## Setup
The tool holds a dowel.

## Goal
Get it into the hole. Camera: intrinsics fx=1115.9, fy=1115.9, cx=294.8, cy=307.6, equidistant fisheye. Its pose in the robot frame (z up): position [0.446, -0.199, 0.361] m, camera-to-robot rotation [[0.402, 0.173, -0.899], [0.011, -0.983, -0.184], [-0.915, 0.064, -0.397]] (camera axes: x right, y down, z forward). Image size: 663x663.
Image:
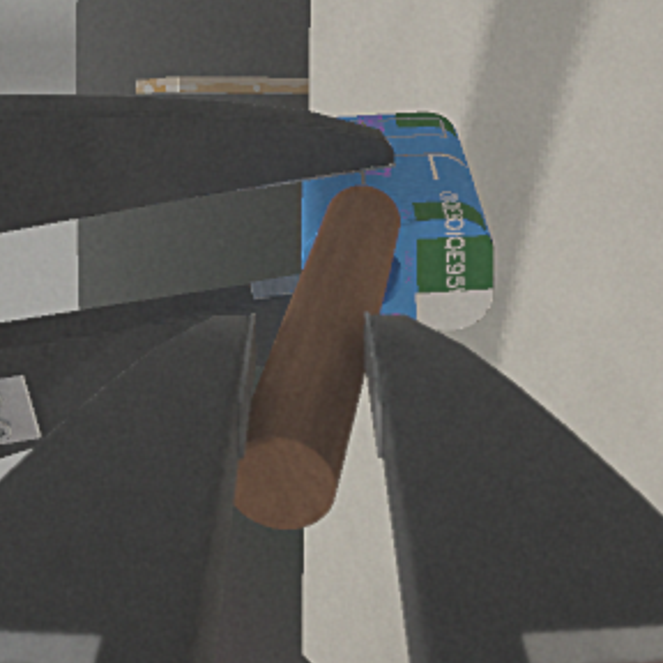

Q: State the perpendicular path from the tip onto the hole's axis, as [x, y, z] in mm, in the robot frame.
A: [-3.9, -13.1, -3.1]

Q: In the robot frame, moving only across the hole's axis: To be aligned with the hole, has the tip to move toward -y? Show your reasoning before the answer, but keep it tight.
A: Move to the right ≈ -0.5 mm, along [0.44, 0.12, -0.89]
Move further from the camera ≈ 14.0 mm, along [-0.26, -0.93, -0.25]
y: -0.5 × 0.12 + 14.0 × -0.93 = -13.1 mm
=> Yes

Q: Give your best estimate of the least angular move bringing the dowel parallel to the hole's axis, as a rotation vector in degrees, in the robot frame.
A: [4, 9, -1]

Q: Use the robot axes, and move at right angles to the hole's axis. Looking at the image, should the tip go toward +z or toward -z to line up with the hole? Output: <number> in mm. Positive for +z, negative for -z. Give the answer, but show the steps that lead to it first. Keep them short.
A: Move to the right ≈ -0.5 mm, along [0.44, 0.12, -0.89]
Move further from the camera ≈ 14.0 mm, along [-0.26, -0.93, -0.25]
z: -0.5 × -0.89 + 14.0 × -0.25 = -3.1 mm
=> -3.1

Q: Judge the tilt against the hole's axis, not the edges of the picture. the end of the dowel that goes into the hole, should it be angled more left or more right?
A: left

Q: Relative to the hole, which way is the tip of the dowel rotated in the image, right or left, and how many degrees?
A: Right, 9 degrees

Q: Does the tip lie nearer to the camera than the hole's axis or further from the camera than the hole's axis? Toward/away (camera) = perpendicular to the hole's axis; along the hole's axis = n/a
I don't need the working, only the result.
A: Nearer

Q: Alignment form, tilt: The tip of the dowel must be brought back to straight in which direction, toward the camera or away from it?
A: The tip must be brought back 4° toward the camera.

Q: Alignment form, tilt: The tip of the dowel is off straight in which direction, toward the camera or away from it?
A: The tip is off straight by 4° away from the camera.

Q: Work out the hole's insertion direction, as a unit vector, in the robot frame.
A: [-0.86, 0.35, -0.38]
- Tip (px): (363, 220)
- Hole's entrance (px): (366, 277)
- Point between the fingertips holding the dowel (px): (310, 335)
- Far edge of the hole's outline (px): (369, 308)
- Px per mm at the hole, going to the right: 5.3
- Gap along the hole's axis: 3.9 mm
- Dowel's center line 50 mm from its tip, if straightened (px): (378, 376)
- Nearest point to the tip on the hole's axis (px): (367, 287)
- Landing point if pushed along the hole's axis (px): (362, 211)
